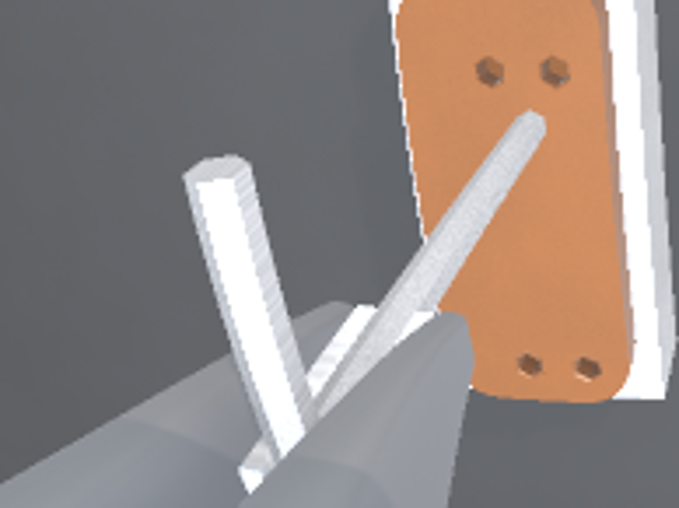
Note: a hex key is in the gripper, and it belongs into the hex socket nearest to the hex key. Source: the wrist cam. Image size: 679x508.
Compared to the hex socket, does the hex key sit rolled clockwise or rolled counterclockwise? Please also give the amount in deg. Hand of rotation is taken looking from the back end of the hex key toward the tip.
Can't tell exactly from this view: probably between 5° clockwise and 24° counterclockwise. A closer look or another angle would help.
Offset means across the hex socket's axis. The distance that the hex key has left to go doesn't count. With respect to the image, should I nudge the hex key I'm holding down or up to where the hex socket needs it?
up
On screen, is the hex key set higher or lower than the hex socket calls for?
lower
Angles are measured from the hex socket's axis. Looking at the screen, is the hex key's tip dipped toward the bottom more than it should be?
No
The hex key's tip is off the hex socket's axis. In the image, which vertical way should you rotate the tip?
Down
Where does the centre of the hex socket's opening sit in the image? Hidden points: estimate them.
(553, 72)
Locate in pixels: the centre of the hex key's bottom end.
(532, 124)
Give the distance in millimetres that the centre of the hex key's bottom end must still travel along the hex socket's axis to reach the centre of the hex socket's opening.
19.7 mm
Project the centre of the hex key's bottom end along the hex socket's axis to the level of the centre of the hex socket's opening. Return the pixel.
(560, 89)
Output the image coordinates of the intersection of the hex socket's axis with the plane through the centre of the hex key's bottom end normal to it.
(524, 105)
